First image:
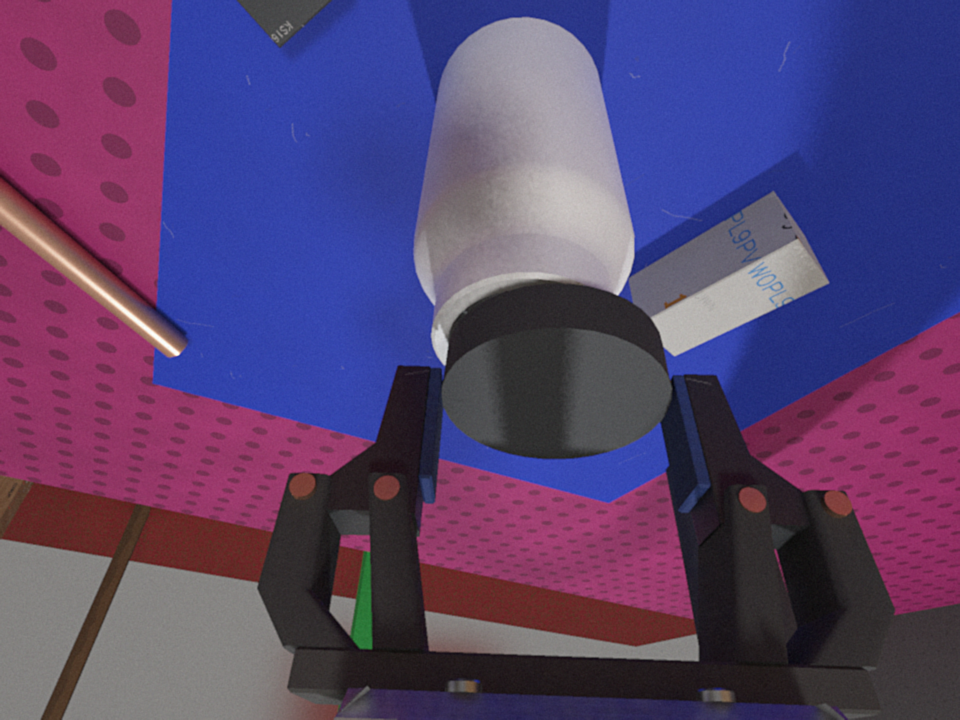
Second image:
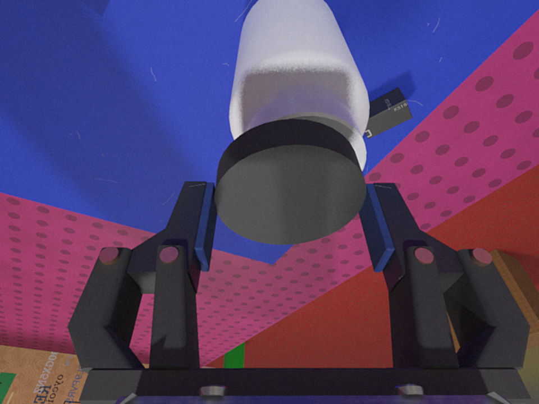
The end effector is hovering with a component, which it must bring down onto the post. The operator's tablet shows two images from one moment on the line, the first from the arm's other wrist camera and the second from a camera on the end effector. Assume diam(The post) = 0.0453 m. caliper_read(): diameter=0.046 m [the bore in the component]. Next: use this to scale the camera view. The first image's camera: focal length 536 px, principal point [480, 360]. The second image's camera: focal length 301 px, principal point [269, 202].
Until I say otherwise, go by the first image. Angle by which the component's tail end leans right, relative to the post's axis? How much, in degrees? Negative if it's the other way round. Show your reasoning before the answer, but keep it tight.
Leading end at [552, 360]
10 mm back along its center line: [553, 395]
If it were straight, that would be at [554, 396]
The difference has a component of 1.5 px left
At about 4.51 px/mm, that's 1.5 / 4.51 = 0.3 mm
Its tail end leans asin(0.3 / 10) = 2° that way, so its leading end points right
=> -2

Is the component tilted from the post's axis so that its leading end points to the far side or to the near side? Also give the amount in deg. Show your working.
If it were straight, the component would be seen about 52° from end-on
It's seen about 51° from end-on
Its tail end leans 52 - 51 = 1° to the near side, so its leading end points to the far side
=> far side, 1°
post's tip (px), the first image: [524, 344]
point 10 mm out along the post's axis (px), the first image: [525, 377]
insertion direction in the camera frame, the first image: [0.03, -0.79, 0.61]
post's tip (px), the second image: [304, 167]
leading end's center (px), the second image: [287, 177]
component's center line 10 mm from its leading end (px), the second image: [289, 198]
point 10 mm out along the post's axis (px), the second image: [306, 186]
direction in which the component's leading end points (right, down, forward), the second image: [-0.04, -0.76, 0.65]
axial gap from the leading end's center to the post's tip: 5.2 mm
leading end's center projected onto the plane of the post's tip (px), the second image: [286, 168]
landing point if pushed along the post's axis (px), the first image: [551, 343]

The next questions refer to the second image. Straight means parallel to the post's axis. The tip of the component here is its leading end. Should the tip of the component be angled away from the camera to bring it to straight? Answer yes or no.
yes

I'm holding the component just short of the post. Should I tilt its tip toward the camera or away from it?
Away from the camera.
